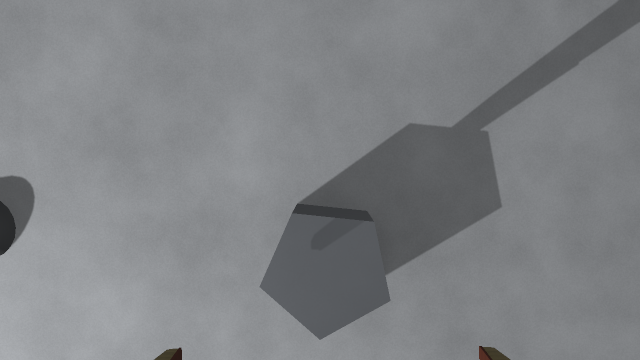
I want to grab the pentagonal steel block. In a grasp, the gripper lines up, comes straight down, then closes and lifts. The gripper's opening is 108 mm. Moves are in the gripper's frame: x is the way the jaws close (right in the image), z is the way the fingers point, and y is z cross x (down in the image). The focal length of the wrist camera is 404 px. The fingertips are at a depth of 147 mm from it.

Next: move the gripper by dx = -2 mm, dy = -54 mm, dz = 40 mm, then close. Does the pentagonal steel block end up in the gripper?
No.
